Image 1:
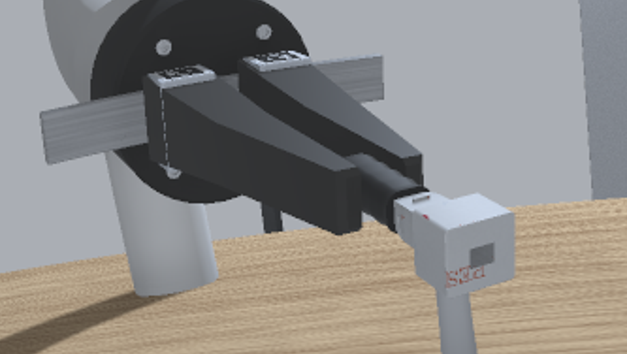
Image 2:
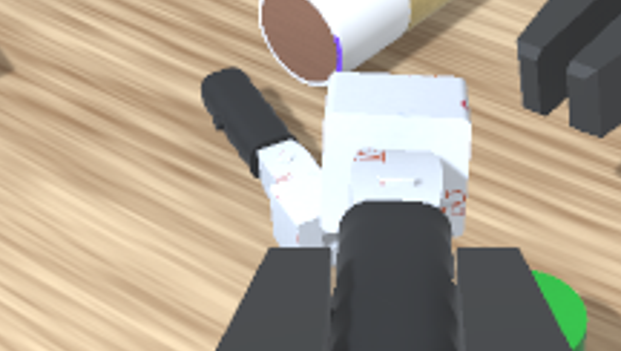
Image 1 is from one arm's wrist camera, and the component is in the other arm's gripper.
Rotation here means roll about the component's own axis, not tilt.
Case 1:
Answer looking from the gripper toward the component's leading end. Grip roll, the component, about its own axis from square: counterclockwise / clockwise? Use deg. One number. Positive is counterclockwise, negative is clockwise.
-3
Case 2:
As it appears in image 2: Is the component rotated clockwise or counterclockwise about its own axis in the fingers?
Clockwise
